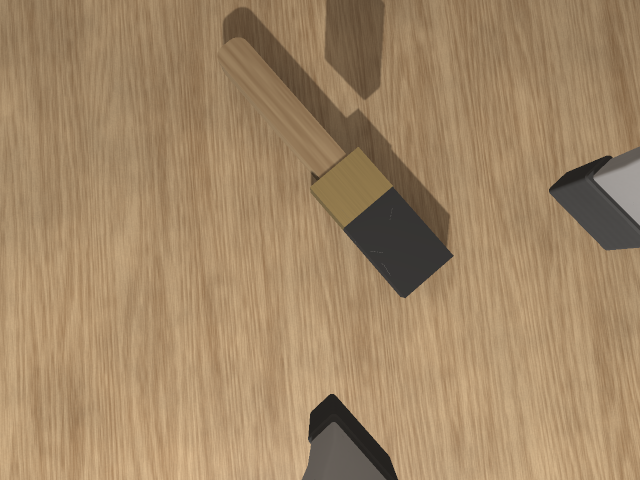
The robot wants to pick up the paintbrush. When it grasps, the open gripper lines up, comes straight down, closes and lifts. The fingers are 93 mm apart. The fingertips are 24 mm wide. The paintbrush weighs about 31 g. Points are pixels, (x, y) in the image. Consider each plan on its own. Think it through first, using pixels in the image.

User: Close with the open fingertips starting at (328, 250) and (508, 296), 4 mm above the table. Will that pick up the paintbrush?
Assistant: Way in: clear.
The fingers overlap it by 8 mm from their tips.
They meet a corner or a slope.
That's too steep for friction to hold.
Answer: No

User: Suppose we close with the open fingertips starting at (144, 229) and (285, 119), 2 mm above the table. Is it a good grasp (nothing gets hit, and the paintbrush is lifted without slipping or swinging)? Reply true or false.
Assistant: Way in: a finger hits the paintbrush at (299, 129).
Answer: false

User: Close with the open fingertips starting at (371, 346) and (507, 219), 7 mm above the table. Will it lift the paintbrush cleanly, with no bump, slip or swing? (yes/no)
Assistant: Way in: clear.
The fingers overlap it by 5 mm from their tips.
Width at the pads: 31 mm
Once gripped, the pads press on it head-on.
Weight: about 31 g
Center of mass: (335, 172), 68 mm horizontally from the middle of where it's gripped
The pads can hold that.
Answer: yes
